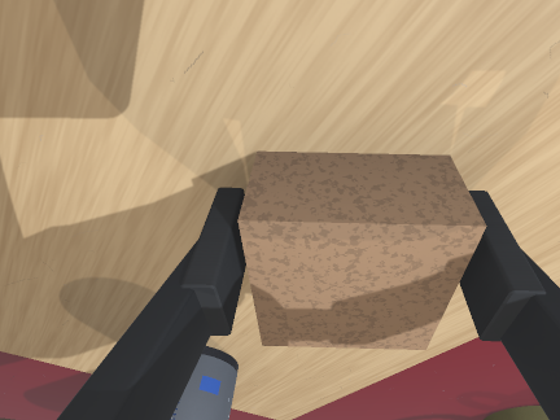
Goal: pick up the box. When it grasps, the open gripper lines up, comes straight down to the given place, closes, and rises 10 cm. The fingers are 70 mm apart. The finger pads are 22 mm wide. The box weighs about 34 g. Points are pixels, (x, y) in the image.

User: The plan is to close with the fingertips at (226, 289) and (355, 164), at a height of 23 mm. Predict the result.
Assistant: It slips out as the fingers close.
